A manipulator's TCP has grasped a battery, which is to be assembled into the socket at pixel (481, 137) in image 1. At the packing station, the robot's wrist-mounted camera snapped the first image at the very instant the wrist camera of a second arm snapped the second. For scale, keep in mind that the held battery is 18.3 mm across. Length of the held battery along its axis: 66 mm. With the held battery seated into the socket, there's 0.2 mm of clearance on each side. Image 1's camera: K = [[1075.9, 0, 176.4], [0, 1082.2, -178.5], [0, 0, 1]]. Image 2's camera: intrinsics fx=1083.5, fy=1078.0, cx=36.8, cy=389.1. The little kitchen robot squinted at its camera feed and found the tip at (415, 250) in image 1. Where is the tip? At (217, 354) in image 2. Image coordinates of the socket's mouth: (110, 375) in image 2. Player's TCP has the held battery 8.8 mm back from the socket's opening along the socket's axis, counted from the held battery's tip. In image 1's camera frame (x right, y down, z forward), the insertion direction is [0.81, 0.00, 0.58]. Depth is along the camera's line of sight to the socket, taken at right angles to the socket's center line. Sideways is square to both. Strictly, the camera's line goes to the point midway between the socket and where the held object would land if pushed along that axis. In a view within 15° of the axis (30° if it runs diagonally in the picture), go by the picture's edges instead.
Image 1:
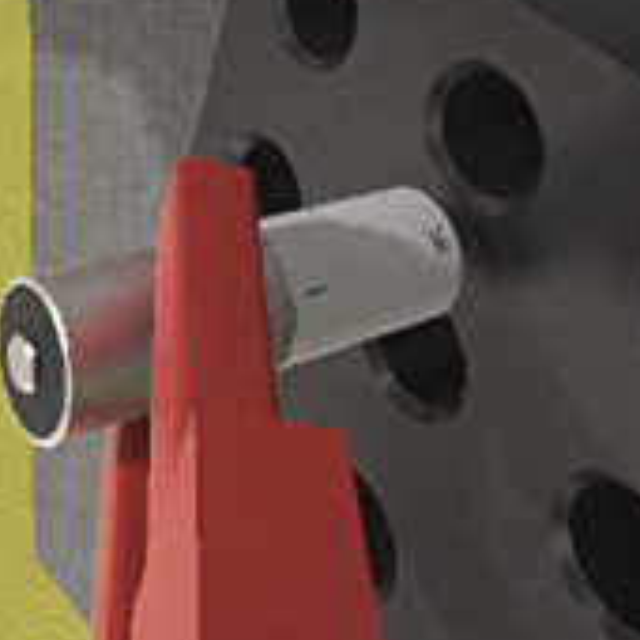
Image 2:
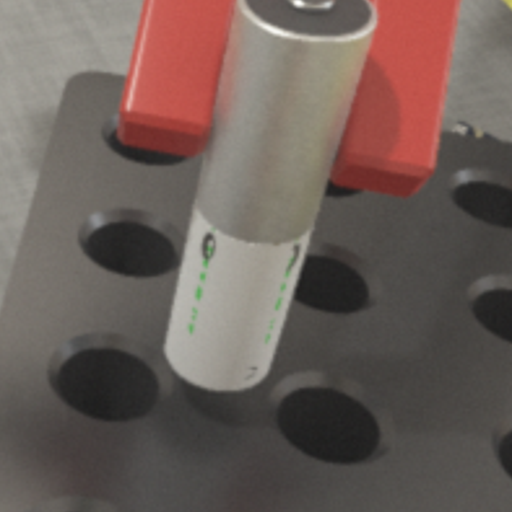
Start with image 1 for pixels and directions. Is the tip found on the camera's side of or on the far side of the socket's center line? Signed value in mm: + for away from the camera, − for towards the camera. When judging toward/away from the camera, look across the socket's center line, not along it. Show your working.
Image 1: tip at (415, 250), socket at (481, 137)
Image 2: tip at (217, 354), socket at (110, 375)
Let g be the gap along the axis, d the offset away from image 1's camera, and s the offset downward in image 1
s ≈ 12.4 mm
In image 1 it looks 14.5 mm out along the axis: 0.66 g + 0.75 d - 0.04 s = 14.5
In image 2 it looks 7.4 mm out along the axis: 0.71 g - 0.45 d + 0.54 s = 7.4
Solving: g = 8.8 mm, d = 12.3 mm
Answer: 12.3
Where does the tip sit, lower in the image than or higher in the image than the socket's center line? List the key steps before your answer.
Tip at (415, 250), socket at (481, 137)
Gap along the axis ≈ 8.8 mm
Pushed straight in, it lands at (454, 237)
Its miss has a component of 88.0 px down in the image
Scale that way ≈ 7.07 px/mm
Offset = 88.0 / 7.07 = 12.4 mm
Answer: lower
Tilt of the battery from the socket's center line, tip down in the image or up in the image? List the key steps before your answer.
Tip at (415, 250)
50 mm back along its center line: (137, 329)
If it were straight, that would be at (138, 345)
The difference has a component of 16.1 px up in the image
At about 8.9 px/mm, that's 16.1 / 8.9 = 1.8 mm
Its back end leans asin(1.8 / 50) = 2° that way, so its tip points down in the image
Answer: down
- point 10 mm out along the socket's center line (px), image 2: (118, 335)
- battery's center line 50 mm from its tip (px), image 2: (281, 103)
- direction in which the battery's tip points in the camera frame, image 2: [-0.06, 0.68, 0.73]
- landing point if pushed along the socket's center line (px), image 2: (206, 389)
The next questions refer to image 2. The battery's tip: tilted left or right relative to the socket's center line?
right
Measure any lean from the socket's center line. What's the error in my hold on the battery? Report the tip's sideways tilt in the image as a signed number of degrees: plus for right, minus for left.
2°
